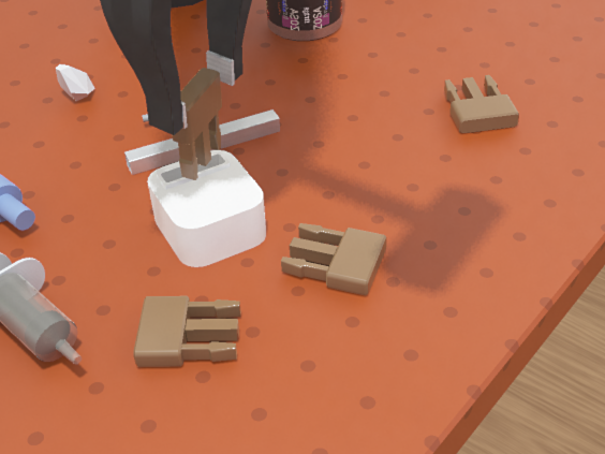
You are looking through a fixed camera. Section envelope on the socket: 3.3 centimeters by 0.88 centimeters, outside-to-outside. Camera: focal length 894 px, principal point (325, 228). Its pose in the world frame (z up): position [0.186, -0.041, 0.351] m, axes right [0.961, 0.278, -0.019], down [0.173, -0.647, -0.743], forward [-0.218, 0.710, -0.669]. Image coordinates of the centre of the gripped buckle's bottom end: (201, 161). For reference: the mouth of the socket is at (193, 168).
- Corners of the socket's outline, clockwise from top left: (159, 173), (219, 153), (226, 162), (166, 183)
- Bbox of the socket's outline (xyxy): [159, 153, 226, 183]
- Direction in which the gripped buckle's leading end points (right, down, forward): [-0.01, 0.73, 0.69]
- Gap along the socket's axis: 6 mm
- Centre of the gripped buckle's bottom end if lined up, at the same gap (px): (191, 158)
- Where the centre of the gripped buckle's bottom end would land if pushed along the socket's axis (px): (203, 171)
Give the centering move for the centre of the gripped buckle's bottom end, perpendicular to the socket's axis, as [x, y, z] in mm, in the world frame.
[-5.9, 1.2, 0.0]
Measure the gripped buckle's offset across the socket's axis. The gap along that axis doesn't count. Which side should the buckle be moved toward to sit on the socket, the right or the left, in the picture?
left
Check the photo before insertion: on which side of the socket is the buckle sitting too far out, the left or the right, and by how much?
The right, 5 mm
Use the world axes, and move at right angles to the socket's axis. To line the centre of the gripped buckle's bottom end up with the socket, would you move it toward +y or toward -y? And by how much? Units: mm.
1 mm +y
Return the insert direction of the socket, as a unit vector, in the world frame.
[0.00, 0.00, -1.00]
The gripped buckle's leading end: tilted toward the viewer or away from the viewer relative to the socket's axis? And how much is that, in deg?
2° away
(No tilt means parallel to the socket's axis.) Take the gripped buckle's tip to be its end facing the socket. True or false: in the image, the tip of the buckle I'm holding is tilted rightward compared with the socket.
False
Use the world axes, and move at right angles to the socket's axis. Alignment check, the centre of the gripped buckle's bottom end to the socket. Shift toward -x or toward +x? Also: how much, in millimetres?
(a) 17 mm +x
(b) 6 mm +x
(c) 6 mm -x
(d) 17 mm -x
c
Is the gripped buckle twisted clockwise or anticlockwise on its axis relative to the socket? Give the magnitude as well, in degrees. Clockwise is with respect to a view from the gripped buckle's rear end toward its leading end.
39° anticlockwise
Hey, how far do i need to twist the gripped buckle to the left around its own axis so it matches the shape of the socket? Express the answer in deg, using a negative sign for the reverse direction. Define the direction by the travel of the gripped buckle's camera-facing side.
39
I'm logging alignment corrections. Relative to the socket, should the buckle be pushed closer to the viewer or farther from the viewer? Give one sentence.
It should be pushed farther from the viewer.
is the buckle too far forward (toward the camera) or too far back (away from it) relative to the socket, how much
too far forward, 4 mm
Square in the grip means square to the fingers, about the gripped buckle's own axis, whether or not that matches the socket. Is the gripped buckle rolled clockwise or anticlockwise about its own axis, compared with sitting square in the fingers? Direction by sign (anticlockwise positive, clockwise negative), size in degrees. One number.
9
